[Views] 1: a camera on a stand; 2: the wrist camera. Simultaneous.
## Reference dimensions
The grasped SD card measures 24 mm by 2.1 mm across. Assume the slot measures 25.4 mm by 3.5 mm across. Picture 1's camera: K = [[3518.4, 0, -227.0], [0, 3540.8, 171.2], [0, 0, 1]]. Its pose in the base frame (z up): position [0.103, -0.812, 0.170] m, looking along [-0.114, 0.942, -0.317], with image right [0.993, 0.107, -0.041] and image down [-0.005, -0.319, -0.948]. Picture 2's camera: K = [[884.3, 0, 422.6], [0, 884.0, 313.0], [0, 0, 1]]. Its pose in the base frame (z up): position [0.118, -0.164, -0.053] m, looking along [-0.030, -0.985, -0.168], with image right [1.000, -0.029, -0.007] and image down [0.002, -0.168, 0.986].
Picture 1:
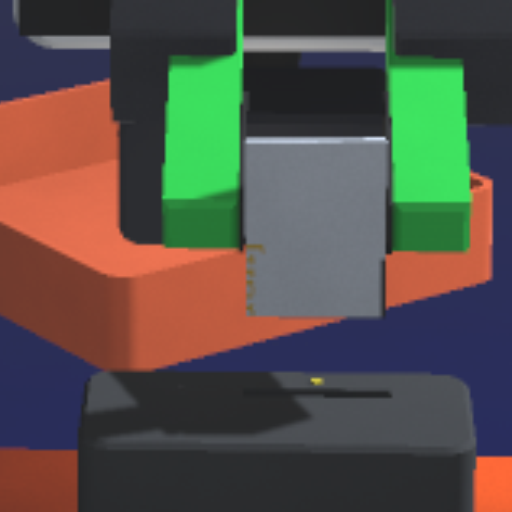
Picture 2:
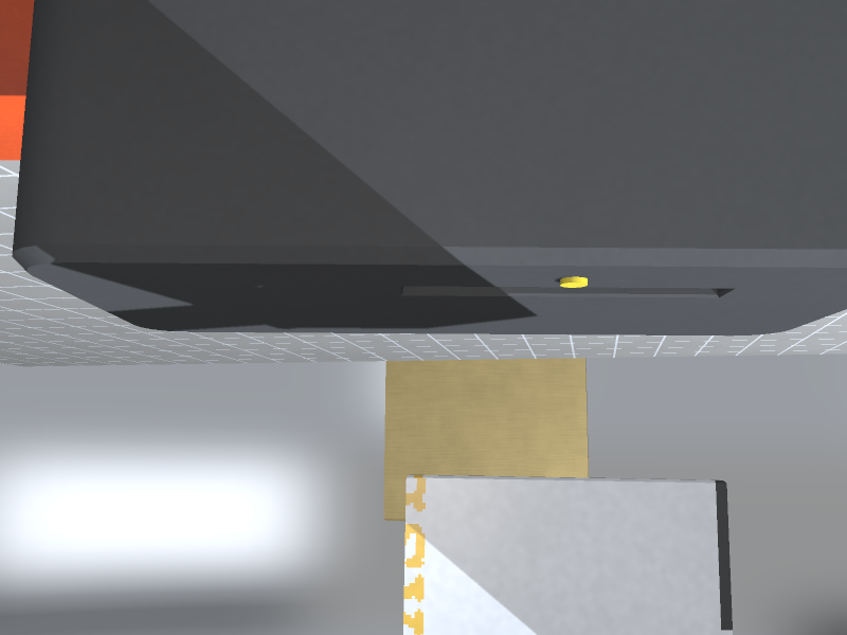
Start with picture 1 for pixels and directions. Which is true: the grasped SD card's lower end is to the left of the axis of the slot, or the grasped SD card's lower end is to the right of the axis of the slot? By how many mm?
Left, 0.3 mm
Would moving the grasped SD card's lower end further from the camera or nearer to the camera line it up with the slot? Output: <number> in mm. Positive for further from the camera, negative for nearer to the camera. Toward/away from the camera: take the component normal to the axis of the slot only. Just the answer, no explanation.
0.0
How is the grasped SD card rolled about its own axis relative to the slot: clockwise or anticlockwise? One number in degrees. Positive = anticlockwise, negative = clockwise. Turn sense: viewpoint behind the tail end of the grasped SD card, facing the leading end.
0
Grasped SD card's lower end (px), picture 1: x=315, y=315
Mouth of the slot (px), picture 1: x=316, y=392
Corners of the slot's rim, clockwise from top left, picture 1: x=243, y=388, x=389, y=389, x=390, y=397, x=243, y=395
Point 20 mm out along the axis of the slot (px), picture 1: x=317, y=285
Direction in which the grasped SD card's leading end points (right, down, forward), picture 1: [0.05, 0.95, 0.32]
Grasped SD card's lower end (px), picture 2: x=564, y=477
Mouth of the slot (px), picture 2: x=563, y=292
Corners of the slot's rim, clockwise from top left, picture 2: x=402, y=286, x=731, y=288, x=717, y=297, x=403, y=295
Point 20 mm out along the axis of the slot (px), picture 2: x=569, y=553
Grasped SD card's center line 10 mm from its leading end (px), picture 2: x=565, y=614
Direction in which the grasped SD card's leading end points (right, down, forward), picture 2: [0.02, -0.99, 0.17]
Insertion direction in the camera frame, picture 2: [0.01, -0.99, 0.17]
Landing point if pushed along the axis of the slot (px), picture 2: x=560, y=291
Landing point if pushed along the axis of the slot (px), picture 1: x=315, y=392
